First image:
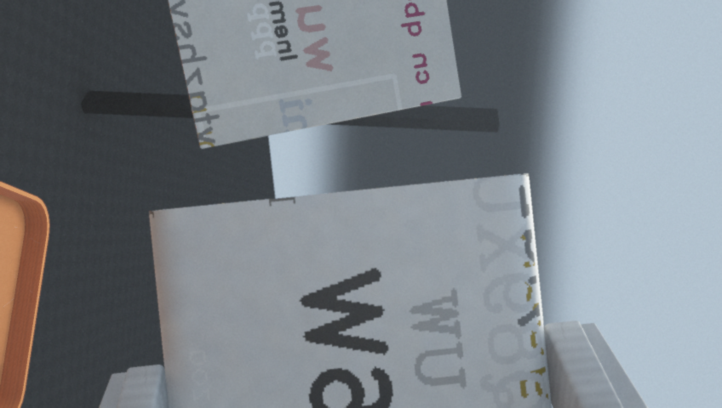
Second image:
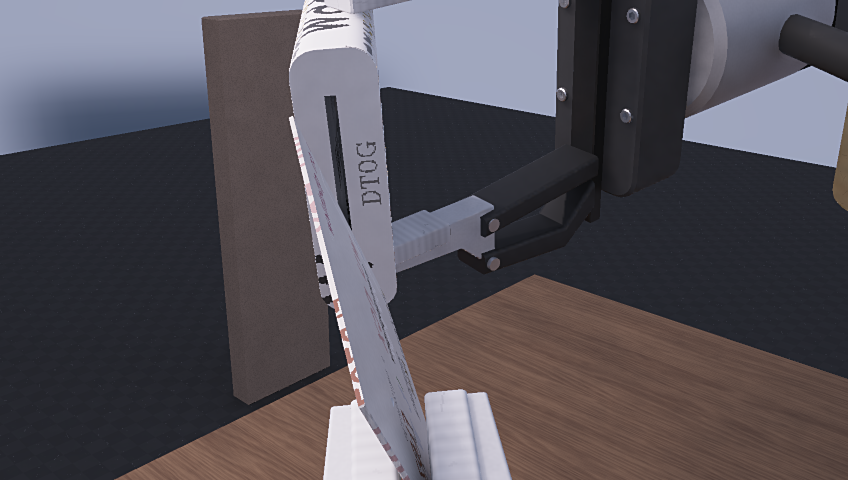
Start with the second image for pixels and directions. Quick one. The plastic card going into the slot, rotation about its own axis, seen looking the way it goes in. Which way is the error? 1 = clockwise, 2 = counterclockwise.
2
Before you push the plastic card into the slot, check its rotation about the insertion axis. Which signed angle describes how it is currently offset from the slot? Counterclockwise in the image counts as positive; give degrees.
+16.9°
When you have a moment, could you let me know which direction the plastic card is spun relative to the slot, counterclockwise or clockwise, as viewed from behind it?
Counterclockwise
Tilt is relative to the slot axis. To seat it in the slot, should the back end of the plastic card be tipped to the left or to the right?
left
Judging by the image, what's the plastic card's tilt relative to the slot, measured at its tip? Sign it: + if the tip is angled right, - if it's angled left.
-9.6°
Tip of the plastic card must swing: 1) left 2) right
2
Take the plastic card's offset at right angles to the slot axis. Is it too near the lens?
Yes
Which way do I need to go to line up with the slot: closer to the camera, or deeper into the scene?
Deeper into the scene.
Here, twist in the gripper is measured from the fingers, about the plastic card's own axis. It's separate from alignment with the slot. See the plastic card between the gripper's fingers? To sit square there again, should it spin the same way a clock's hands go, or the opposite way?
It should spin the same way as a clock's hands, by 16.5°.
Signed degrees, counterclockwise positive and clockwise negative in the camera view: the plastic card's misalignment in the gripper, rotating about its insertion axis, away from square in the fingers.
16.5°
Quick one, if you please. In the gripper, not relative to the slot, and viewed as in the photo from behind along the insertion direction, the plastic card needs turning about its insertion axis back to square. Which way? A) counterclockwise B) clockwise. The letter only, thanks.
B
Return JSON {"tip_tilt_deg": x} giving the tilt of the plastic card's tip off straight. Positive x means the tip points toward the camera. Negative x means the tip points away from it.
{"tip_tilt_deg": 3.6}
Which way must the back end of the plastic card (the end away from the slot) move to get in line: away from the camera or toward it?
Toward it
